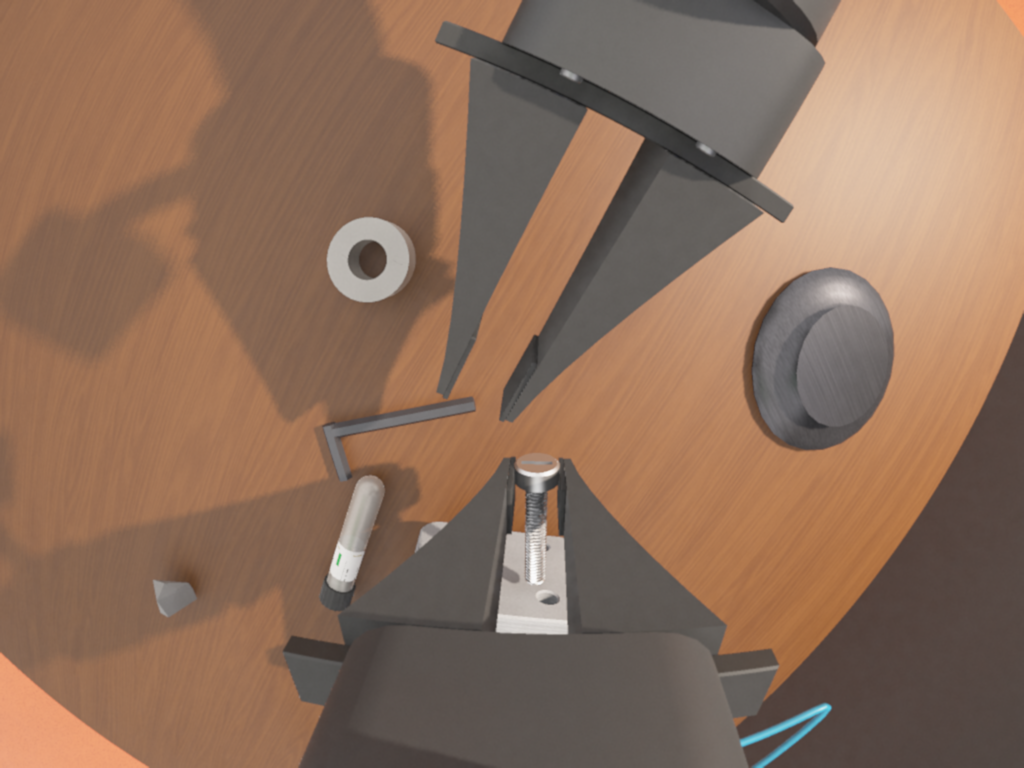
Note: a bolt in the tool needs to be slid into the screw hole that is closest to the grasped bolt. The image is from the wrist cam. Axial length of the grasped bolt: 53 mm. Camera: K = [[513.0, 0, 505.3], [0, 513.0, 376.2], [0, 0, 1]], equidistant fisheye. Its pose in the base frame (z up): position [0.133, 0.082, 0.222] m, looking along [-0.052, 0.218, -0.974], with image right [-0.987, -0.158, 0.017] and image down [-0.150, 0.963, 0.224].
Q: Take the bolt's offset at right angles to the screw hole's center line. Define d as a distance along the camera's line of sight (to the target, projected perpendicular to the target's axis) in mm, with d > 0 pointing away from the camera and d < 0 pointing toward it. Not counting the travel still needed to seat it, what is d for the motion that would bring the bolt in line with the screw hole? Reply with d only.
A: -2.9
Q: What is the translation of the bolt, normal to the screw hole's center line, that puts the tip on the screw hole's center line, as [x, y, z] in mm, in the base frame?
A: [-5.9, 0.0, 4.3]
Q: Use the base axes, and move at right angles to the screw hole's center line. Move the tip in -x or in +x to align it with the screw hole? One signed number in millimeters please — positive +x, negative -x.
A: -5.9
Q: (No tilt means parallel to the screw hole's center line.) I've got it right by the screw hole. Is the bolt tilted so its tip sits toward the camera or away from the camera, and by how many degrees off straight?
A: Tip away from the camera, 9.7°
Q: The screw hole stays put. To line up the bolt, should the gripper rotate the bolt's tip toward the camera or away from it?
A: Rotate the tip 9.7° toward the camera.
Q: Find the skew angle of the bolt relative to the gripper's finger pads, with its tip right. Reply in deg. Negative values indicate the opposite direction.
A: 0.4
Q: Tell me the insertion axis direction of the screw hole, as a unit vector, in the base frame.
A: [0.00, 1.00, 0.00]
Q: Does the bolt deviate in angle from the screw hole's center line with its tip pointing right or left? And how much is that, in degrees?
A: right, 8.2 degrees
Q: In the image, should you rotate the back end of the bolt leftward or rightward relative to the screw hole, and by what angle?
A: Rightward, 8.2°
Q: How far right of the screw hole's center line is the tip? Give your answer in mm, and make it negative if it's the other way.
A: -6.7
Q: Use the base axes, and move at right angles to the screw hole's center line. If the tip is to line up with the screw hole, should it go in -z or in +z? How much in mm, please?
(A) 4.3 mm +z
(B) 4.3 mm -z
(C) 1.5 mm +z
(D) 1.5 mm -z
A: A
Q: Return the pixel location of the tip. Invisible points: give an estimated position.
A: (534, 578)
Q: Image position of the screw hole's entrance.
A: (547, 597)
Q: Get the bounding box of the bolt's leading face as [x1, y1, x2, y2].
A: [524, 572, 544, 585]
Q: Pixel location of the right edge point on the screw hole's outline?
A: (558, 599)
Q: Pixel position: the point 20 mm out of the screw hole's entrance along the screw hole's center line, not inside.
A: (558, 555)
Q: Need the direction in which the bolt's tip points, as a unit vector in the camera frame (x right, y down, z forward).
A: [0.02, 0.94, 0.35]
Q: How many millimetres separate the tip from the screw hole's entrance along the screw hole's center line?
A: 5.3 mm
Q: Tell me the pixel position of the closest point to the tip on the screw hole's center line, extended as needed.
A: (550, 586)
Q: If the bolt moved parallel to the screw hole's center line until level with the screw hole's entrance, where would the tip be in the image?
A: (532, 589)
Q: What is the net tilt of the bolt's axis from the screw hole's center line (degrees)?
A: 12.7 degrees
